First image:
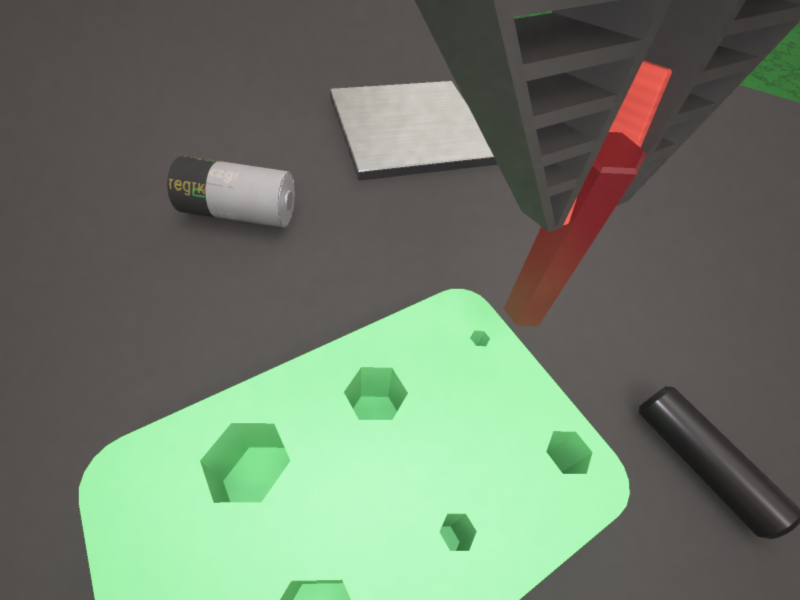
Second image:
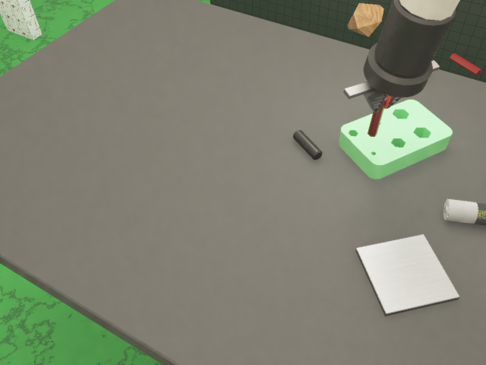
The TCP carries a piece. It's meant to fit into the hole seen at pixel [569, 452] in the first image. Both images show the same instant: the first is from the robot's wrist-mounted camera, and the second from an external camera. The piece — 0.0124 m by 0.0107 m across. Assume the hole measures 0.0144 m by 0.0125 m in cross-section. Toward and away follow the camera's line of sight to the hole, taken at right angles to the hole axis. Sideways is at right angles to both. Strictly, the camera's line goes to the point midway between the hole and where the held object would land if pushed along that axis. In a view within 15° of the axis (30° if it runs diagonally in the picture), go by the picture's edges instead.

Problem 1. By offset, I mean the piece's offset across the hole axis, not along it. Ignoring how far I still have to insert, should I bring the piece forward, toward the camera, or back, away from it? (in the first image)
I should bring it forward.
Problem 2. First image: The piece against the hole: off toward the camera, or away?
away
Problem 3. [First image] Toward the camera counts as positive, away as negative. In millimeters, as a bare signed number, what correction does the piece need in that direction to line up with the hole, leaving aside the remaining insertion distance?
10.4
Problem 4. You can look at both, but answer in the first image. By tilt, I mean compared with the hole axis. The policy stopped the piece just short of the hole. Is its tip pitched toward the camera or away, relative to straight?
Its tip is pitched away from the camera.
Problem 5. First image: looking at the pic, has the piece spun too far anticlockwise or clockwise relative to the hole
clockwise
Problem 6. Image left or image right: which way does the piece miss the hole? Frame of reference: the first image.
Image left
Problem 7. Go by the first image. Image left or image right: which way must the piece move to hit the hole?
Image right
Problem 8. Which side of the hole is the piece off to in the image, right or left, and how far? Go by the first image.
Left, 34.4 mm
